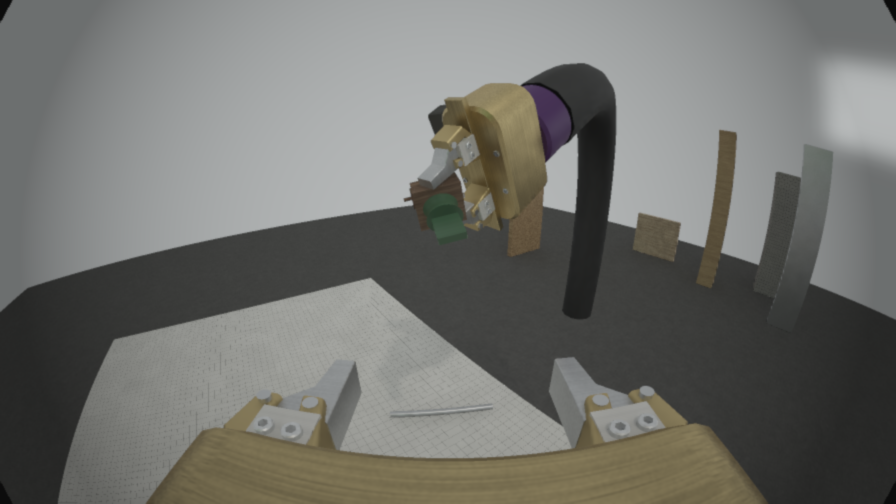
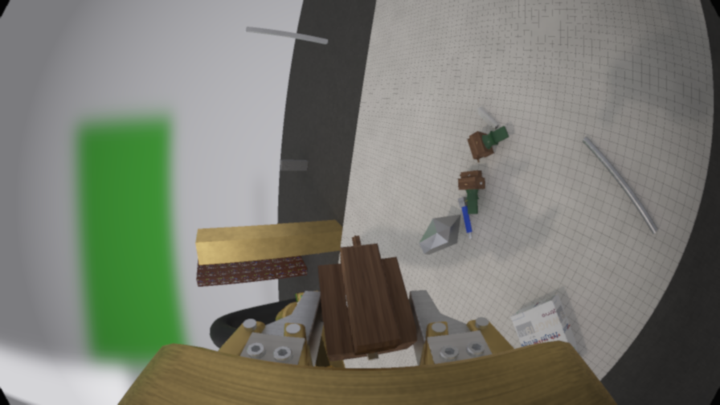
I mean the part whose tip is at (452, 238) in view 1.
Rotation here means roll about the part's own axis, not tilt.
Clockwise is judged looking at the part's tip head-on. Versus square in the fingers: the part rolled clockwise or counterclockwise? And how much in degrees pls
clockwise, 10 degrees

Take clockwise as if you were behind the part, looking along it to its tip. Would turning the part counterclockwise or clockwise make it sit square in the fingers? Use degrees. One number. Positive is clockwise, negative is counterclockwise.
10
